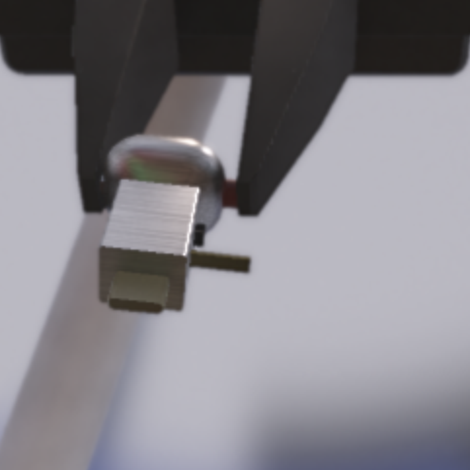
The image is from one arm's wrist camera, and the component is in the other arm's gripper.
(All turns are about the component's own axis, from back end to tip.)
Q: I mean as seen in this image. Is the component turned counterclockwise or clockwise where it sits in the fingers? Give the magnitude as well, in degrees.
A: 7° clockwise
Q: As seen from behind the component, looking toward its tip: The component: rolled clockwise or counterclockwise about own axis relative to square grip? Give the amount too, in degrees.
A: 7° counterclockwise
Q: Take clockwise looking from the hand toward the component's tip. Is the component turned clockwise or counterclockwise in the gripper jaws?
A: Counterclockwise
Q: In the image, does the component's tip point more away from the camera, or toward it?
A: Toward
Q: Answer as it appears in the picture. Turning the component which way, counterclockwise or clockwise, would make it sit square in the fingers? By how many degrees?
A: 7° counterclockwise
